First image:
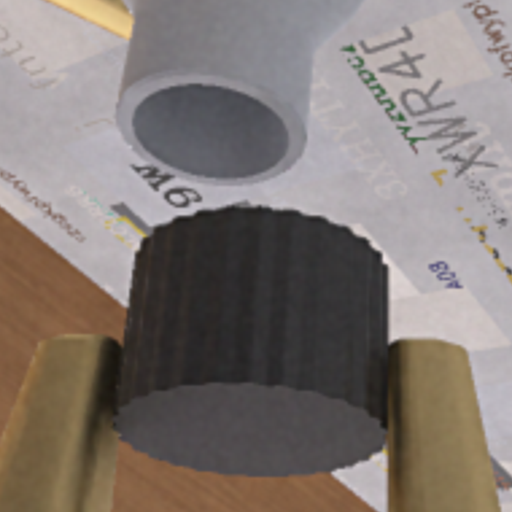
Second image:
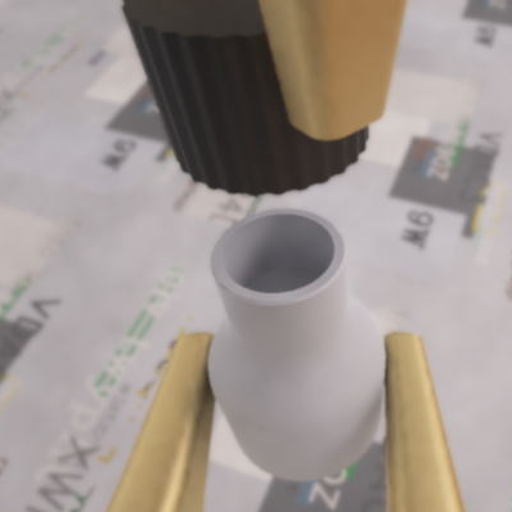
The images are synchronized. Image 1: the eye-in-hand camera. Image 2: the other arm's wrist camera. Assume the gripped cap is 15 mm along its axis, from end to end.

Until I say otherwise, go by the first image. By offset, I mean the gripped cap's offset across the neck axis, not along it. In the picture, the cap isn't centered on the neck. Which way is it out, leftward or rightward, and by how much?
Rightward, 6 mm
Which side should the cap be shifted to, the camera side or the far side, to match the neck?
The camera side, 4 mm.
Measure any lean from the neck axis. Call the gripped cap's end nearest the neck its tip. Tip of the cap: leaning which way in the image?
Left
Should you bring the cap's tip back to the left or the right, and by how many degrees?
The right, 2°
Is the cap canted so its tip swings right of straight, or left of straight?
Left
